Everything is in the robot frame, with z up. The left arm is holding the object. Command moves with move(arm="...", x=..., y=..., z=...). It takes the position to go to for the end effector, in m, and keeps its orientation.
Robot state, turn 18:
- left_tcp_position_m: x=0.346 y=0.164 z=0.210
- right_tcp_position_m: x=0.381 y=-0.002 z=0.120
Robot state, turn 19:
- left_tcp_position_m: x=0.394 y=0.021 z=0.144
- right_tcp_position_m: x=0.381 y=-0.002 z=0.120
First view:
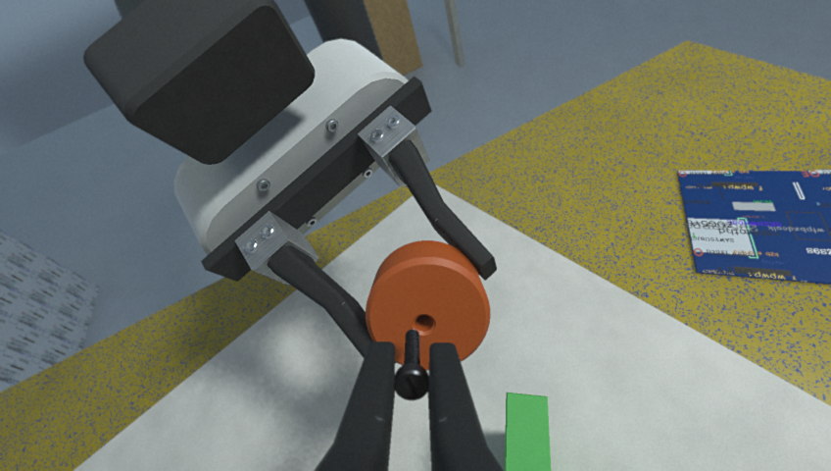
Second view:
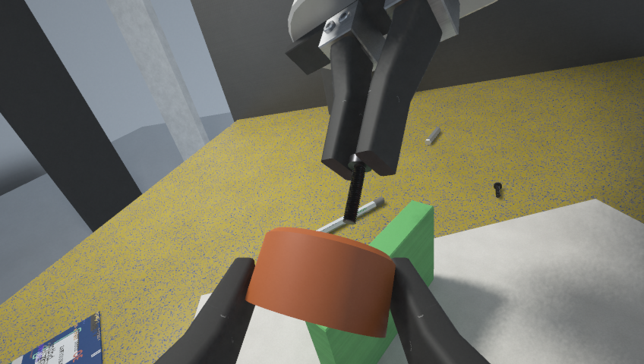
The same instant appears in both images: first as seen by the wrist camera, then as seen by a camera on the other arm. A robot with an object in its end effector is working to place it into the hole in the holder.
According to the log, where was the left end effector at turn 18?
x=0.346 y=0.164 z=0.210
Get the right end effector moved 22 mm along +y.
move(arm="right", x=0.381, y=0.020, z=0.120)
